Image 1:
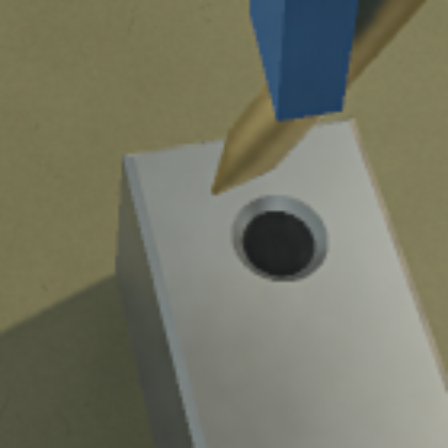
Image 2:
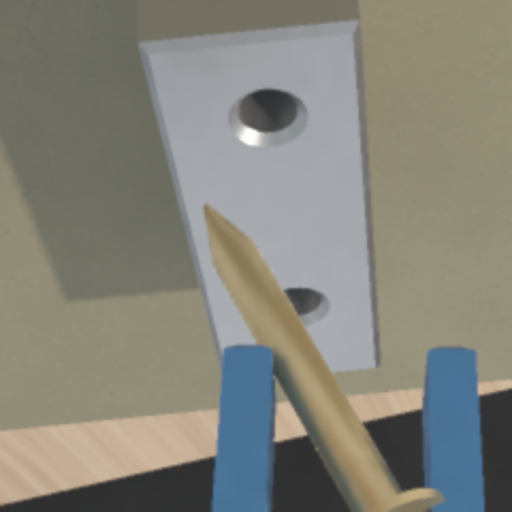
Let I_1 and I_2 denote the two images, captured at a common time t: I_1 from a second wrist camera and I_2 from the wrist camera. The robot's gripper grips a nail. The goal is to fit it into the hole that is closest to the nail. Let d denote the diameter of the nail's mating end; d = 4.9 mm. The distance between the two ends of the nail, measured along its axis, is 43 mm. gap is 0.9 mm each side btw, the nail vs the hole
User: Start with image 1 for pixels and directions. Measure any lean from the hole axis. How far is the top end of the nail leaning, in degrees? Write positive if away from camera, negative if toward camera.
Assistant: +10°
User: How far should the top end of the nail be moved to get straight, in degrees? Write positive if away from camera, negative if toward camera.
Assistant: -10°
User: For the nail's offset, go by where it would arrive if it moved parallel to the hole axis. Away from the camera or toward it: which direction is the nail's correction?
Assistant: Away from the camera.
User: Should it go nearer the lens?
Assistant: No
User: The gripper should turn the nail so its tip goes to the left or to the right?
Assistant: So the tip goes to the right.
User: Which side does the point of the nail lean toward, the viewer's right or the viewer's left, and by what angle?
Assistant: The viewer's left, 19°
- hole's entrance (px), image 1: [279, 237]
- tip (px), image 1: [214, 192]
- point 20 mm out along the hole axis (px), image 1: [311, 123]
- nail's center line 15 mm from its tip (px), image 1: [300, 91]
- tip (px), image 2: [206, 206]
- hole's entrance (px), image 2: [268, 118]
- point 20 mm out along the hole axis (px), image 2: [278, 261]
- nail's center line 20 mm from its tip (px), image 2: [285, 343]
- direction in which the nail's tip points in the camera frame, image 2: [-0.44, -0.75, 0.49]
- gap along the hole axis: 11.5 mm
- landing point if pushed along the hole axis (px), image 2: [203, 126]
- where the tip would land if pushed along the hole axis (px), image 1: [203, 253]
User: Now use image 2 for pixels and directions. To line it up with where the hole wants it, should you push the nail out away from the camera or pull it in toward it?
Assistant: Pull in
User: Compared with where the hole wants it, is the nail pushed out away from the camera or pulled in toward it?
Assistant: Pushed out
